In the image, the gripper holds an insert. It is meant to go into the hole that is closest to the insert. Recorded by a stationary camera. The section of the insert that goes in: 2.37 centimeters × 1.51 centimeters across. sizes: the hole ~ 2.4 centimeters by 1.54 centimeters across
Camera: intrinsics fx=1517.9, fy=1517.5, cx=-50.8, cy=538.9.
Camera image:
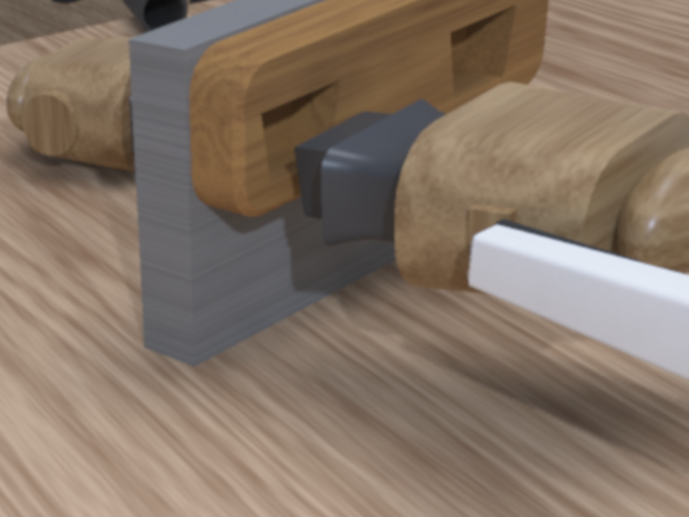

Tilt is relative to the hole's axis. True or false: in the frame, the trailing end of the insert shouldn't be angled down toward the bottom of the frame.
False

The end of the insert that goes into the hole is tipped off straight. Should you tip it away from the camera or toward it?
away

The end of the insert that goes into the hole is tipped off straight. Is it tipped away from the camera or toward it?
toward

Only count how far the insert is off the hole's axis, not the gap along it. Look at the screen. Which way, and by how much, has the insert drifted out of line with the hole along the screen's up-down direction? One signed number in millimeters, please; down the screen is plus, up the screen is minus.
+4.7 mm

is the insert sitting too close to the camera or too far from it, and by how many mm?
too far from the camera, 5.0 mm
